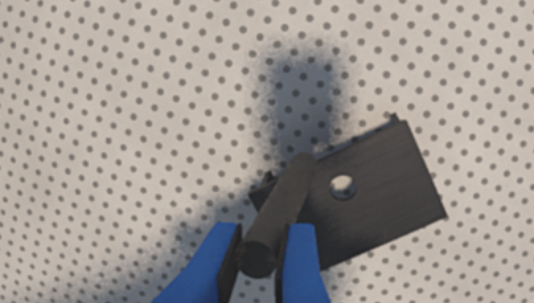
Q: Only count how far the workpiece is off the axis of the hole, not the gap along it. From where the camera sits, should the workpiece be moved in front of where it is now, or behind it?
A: behind
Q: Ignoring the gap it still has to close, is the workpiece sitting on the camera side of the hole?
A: Yes
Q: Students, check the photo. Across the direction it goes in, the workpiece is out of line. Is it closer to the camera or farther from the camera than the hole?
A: Closer
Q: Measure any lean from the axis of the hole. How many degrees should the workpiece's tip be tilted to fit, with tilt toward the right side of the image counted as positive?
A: -6°
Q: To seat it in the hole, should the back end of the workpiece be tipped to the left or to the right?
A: right
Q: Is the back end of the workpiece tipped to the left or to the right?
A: left
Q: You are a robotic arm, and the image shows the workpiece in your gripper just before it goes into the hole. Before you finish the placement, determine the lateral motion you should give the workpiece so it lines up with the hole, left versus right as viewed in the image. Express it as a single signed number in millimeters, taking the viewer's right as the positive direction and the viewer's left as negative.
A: +16.1 mm
